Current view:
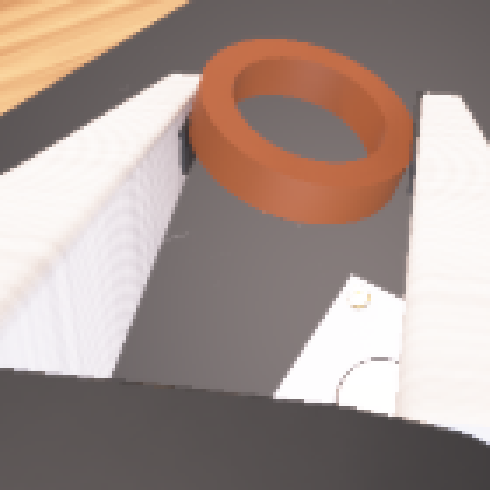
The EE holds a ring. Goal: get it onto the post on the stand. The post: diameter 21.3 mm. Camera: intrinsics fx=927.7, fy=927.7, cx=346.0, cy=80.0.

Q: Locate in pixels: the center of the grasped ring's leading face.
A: [296, 144]
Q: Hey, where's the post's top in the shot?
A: [379, 398]
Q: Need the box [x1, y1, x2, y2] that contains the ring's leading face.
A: [188, 75, 398, 225]
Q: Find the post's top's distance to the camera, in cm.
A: 22.5 cm
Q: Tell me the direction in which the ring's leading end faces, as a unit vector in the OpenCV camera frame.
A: [-0.32, 0.77, 0.55]
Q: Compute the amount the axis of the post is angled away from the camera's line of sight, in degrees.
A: 22
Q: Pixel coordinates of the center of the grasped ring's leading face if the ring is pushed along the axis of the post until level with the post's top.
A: [359, 378]
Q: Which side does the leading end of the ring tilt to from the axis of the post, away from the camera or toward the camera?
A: Toward
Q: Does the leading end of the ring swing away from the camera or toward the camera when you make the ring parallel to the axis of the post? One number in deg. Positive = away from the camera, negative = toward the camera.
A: 8
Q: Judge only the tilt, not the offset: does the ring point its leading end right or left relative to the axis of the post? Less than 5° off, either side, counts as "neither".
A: Left
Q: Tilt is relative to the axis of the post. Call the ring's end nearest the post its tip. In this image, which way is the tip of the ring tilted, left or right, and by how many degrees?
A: Left, 28 degrees
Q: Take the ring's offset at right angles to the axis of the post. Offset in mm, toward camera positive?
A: -5.7 mm
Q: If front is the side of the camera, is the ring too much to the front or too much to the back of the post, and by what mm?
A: Too much to the back, 5.7 mm.
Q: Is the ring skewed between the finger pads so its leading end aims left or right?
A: Left
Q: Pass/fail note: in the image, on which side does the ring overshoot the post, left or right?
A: Left
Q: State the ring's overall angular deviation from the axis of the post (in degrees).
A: 29
